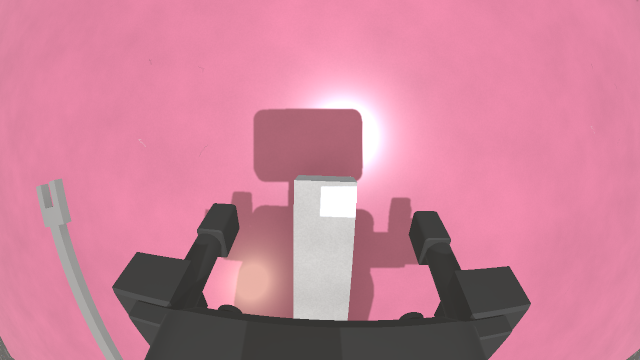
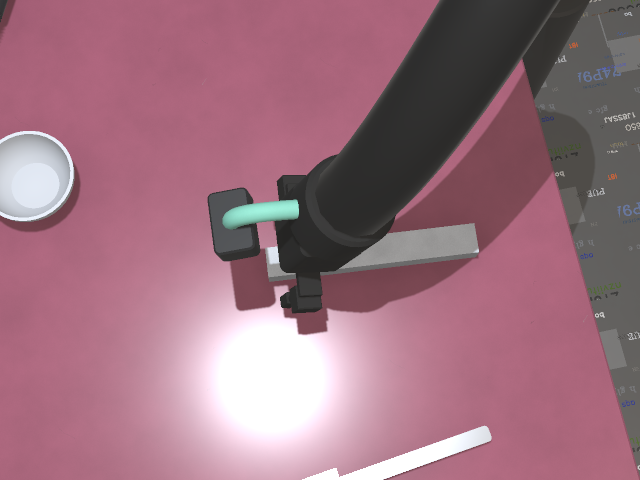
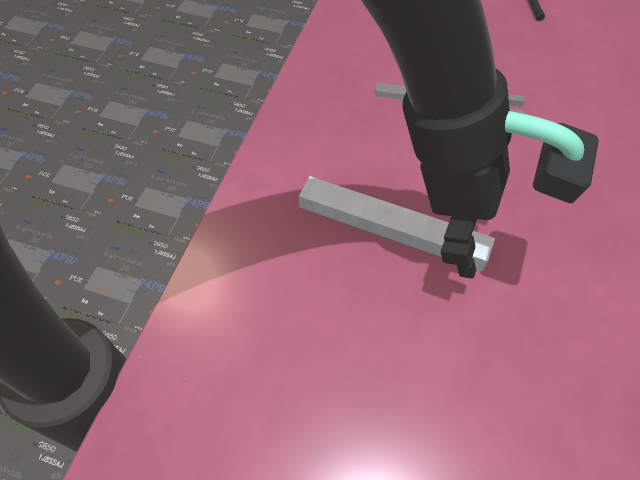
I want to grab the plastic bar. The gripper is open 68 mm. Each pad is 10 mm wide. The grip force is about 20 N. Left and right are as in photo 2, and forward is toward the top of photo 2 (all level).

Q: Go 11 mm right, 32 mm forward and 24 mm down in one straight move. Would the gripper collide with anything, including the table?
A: Yes.
